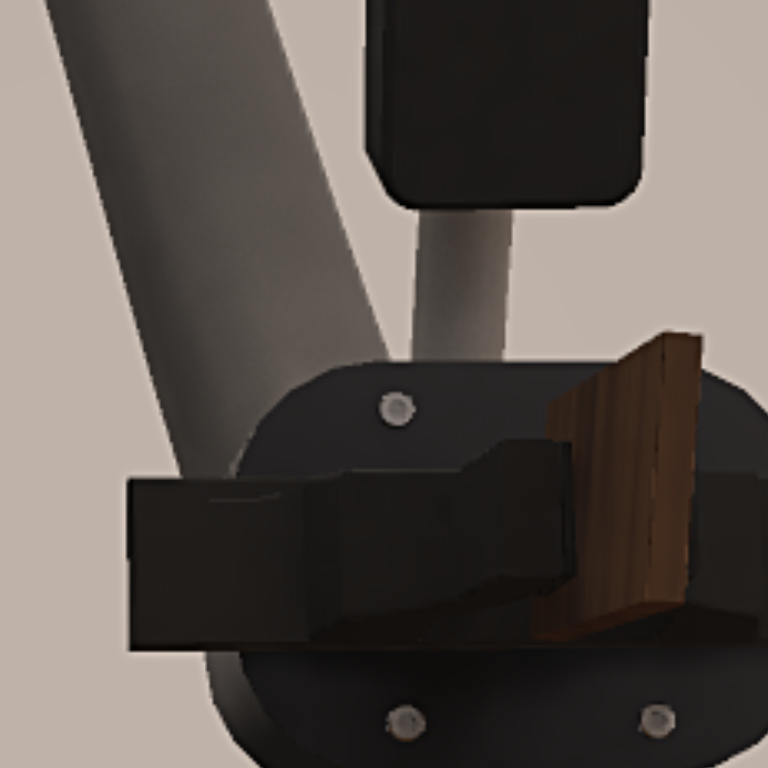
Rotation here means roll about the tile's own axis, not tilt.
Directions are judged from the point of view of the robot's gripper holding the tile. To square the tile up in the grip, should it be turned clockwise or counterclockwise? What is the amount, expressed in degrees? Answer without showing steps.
clockwise, 6°
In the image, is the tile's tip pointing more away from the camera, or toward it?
toward
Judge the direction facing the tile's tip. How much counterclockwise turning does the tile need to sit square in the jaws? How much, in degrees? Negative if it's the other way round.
6
